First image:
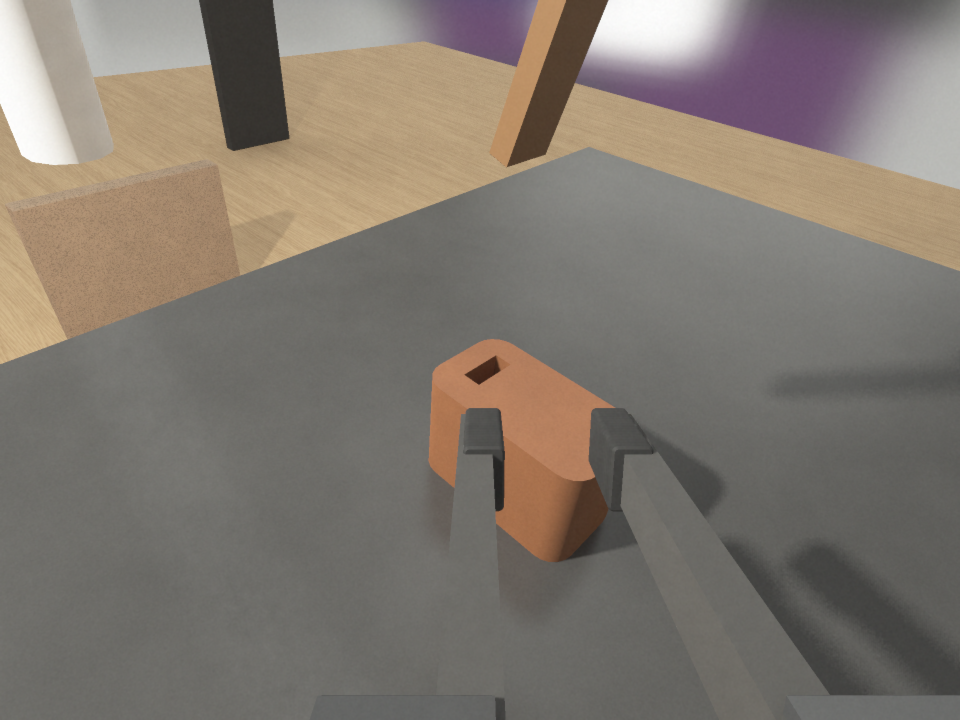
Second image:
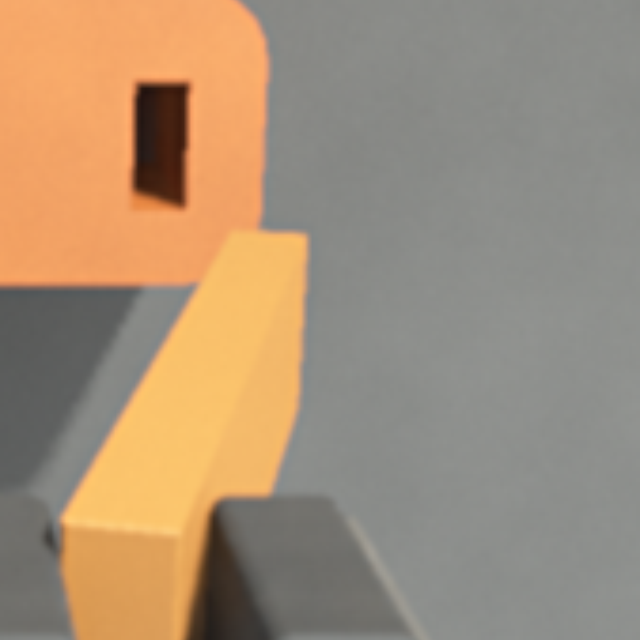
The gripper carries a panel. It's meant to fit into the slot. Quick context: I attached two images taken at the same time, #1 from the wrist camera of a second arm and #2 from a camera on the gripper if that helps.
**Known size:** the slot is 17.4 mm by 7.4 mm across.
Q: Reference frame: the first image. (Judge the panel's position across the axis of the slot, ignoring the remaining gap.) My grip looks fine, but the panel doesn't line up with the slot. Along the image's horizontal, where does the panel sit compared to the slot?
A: To the right of it.

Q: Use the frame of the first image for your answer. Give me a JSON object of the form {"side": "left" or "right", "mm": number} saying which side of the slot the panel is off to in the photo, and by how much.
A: {"side": "right", "mm": 1}

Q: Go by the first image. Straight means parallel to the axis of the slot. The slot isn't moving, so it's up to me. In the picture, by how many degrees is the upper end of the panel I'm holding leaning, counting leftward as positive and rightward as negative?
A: -12°

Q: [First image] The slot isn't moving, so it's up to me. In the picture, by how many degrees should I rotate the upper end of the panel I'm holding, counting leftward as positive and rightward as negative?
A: 12°

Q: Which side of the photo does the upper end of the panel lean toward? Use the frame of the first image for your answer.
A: The right.

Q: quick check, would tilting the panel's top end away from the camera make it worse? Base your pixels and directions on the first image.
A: no

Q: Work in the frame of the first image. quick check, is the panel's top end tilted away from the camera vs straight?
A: no

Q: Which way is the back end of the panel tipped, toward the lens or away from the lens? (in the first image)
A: Toward the lens

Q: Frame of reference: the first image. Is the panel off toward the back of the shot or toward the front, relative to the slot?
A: Toward the back

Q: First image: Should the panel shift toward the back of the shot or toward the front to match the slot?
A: Toward the front
